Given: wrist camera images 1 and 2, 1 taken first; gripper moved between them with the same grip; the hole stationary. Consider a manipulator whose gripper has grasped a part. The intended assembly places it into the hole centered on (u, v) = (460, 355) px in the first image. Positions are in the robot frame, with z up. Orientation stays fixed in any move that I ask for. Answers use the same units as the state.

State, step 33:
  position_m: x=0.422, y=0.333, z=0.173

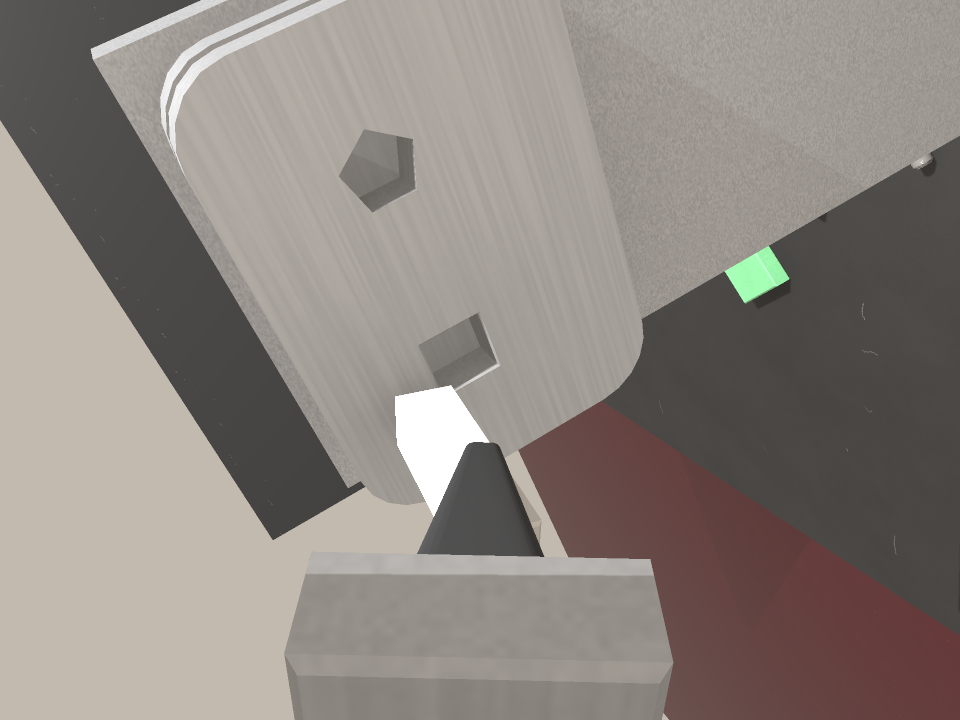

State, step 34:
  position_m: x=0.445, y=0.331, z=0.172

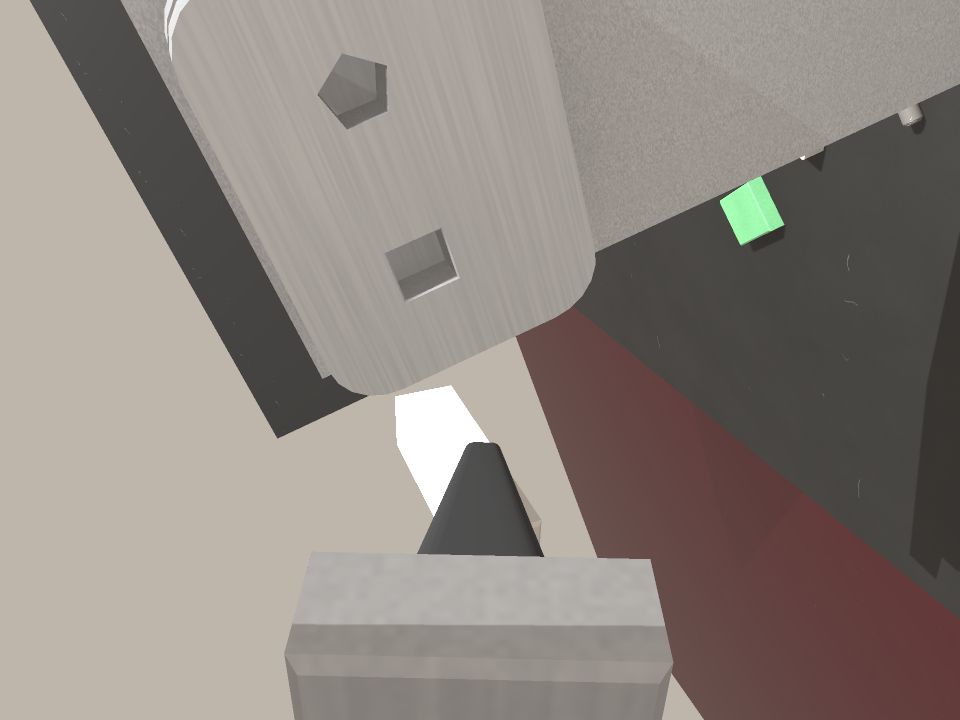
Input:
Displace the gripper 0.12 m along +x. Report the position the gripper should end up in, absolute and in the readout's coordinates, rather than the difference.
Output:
x=0.565, y=0.331, z=0.172
